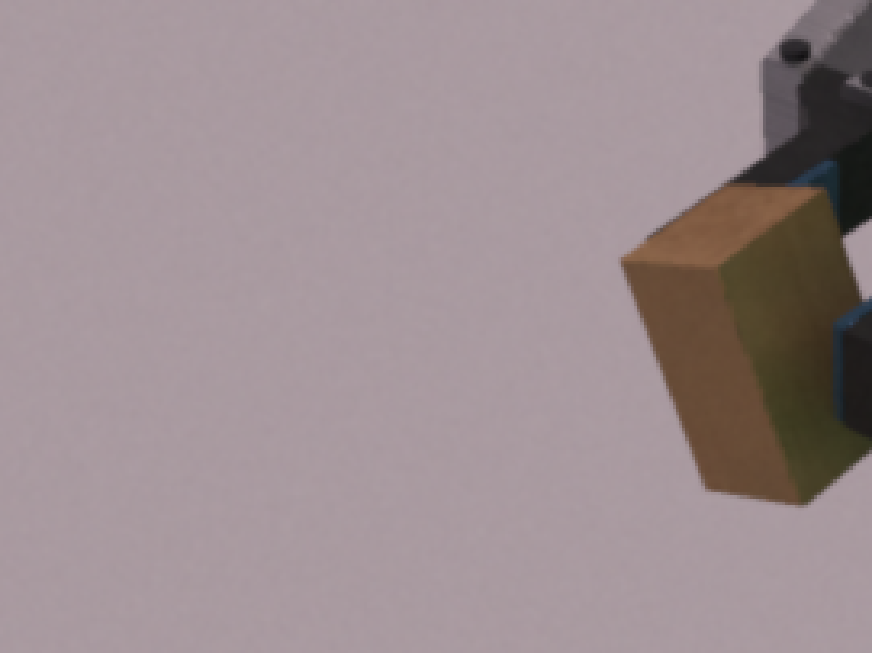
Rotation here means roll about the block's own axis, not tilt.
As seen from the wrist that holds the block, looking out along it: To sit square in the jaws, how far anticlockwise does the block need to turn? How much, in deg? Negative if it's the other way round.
19.5
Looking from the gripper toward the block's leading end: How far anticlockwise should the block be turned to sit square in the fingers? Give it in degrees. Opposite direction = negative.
19.5
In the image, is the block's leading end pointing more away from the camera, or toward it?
Toward
